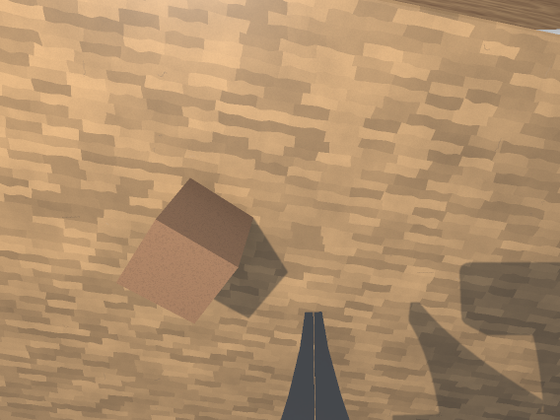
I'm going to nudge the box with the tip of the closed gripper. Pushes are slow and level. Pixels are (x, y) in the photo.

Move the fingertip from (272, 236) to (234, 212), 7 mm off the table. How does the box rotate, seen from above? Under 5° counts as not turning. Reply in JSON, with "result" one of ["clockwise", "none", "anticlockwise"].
{"result": "anticlockwise"}
